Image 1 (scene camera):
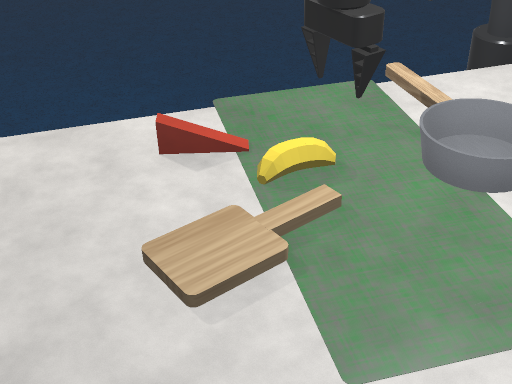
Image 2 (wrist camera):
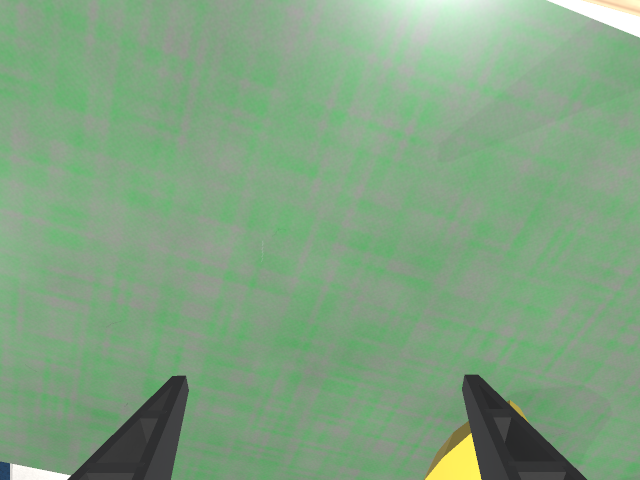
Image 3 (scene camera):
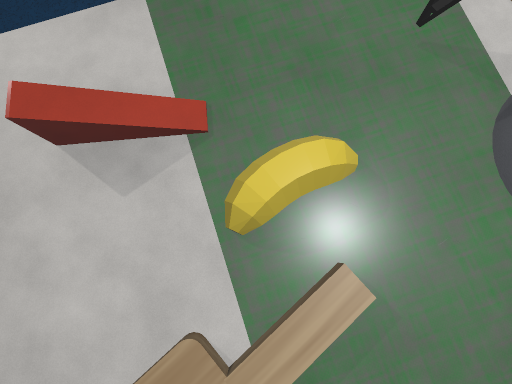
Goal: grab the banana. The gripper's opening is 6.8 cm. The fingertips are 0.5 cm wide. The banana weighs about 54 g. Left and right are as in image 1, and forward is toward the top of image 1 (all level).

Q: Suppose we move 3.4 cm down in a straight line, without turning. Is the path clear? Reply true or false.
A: true
